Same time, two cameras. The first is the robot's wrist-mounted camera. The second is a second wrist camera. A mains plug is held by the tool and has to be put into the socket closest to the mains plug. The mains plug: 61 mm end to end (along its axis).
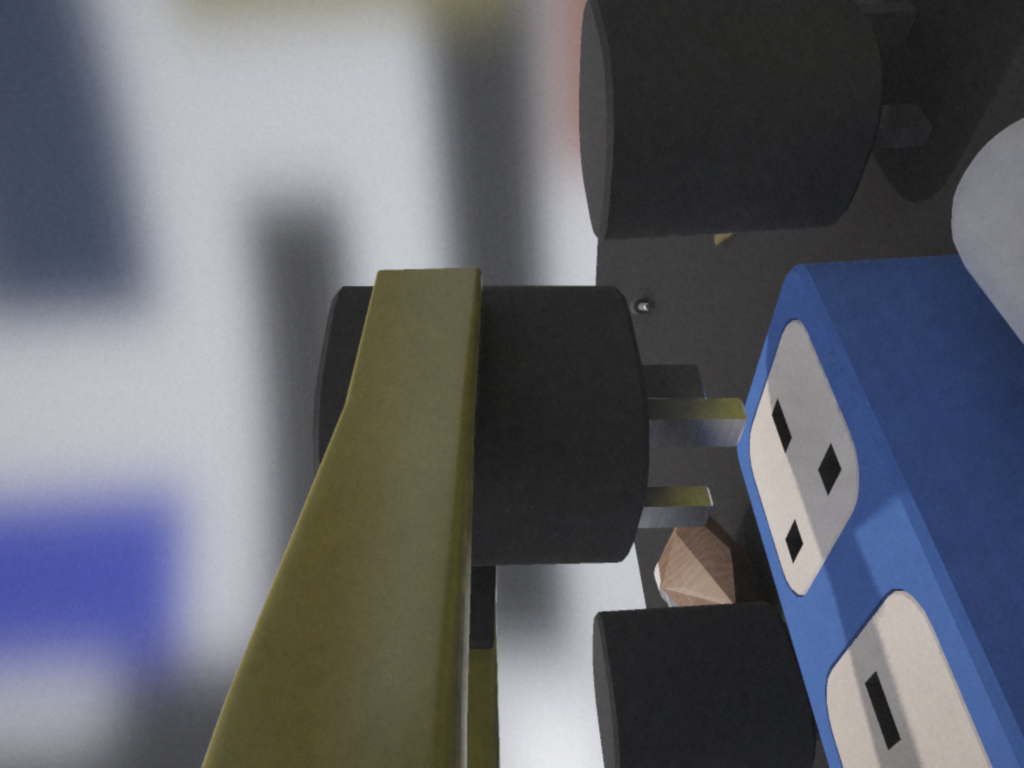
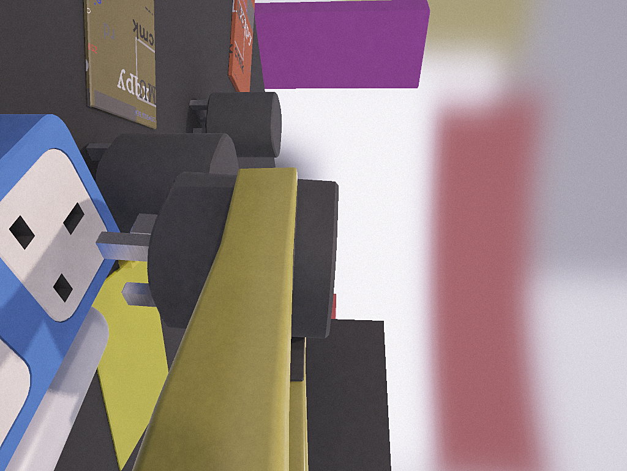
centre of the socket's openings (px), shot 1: (793, 460)
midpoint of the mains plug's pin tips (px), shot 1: (710, 421)
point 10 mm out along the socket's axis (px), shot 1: (735, 463)
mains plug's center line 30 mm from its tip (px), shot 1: (531, 423)
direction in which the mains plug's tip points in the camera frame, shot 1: [1.00, -0.01, 0.05]
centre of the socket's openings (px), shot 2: (61, 236)
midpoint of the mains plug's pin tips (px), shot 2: (126, 245)
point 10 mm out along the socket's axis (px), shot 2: (96, 237)
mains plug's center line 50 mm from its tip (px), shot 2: (295, 256)
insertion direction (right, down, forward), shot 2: [-1.00, -0.02, 0.07]
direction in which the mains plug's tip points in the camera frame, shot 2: [-1.00, -0.07, 0.02]
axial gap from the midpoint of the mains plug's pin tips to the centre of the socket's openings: 14.6 mm
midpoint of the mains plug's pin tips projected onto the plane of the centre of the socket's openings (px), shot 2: (79, 244)
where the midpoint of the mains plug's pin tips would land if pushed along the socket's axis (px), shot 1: (797, 416)

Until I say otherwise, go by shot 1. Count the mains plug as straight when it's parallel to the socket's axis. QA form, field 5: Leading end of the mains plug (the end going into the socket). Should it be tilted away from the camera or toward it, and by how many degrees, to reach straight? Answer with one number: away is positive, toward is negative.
-3°

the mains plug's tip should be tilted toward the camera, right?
yes

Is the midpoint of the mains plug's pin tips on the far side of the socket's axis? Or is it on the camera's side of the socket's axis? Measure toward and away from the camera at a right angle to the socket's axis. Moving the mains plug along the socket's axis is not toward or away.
camera's side

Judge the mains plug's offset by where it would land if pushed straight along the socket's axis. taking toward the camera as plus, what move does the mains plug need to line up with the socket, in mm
-3.6 mm

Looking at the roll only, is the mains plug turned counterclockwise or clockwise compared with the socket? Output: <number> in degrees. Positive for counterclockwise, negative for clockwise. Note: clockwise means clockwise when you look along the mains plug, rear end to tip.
+2

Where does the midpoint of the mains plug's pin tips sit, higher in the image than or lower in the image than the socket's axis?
higher

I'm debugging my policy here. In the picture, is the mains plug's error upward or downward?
Upward

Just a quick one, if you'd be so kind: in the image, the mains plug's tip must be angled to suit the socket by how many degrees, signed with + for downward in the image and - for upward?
-3°

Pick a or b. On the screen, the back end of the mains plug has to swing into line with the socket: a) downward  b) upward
a

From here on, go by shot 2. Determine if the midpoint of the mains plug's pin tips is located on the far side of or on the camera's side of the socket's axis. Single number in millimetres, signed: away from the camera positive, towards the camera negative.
+7.9

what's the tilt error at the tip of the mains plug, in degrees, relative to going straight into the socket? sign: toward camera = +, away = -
+3°

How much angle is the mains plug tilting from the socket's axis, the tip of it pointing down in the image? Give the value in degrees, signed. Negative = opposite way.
-3

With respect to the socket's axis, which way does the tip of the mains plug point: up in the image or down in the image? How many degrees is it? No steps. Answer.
up, 3 degrees
